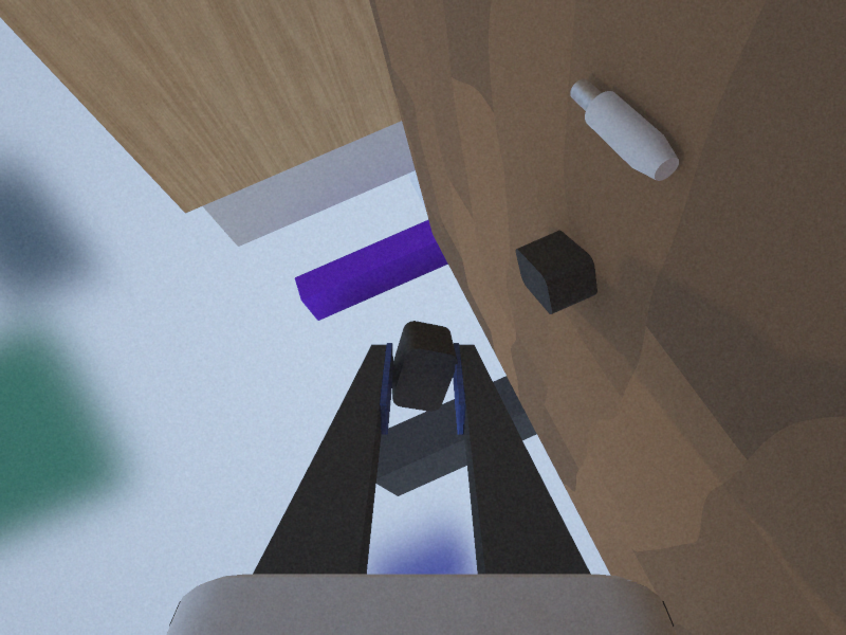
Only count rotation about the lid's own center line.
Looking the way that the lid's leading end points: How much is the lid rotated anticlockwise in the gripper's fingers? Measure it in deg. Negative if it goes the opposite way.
-15.8

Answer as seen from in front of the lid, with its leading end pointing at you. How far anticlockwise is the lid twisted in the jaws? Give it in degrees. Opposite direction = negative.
15.8

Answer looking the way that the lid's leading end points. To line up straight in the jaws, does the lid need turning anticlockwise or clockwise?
Anticlockwise

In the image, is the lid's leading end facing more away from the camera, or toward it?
Away

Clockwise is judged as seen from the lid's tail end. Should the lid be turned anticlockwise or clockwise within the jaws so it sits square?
Anticlockwise
